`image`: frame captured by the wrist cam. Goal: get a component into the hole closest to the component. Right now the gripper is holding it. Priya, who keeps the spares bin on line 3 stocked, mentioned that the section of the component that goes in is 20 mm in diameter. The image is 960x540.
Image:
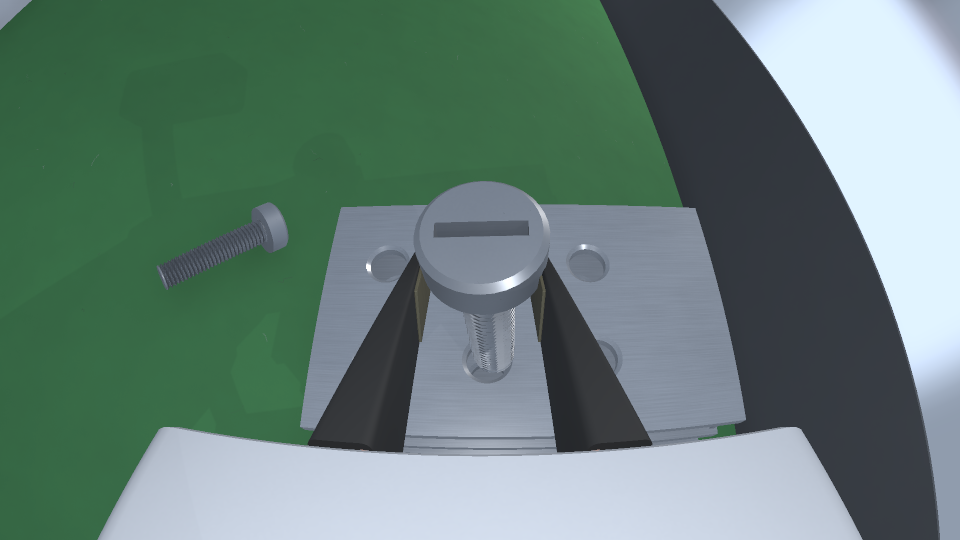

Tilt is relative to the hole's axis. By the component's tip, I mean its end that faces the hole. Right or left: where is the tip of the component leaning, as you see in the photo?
right

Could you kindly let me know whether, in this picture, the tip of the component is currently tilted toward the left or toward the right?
The tip is tilted toward the right.

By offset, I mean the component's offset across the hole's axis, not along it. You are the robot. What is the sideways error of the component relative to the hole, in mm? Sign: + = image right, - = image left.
+3.2 mm

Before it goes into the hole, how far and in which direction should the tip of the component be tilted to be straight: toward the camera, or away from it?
1.6° toward the camera
